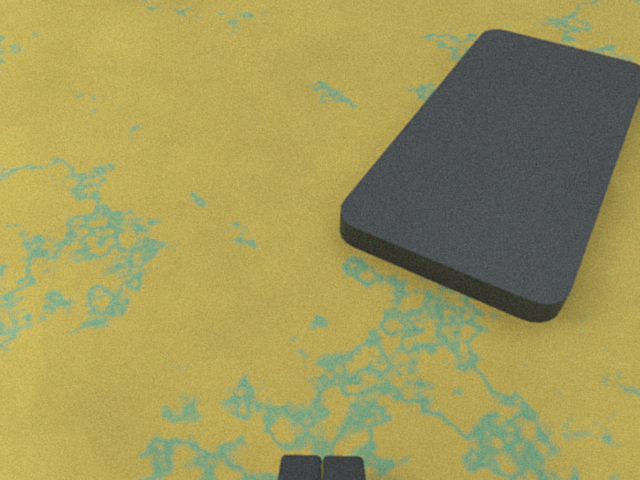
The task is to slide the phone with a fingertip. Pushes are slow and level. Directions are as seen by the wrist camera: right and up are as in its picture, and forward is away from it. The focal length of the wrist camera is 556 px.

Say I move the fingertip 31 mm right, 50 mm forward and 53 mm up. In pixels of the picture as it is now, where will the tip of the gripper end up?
(420, 240)

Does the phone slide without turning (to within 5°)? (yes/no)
yes
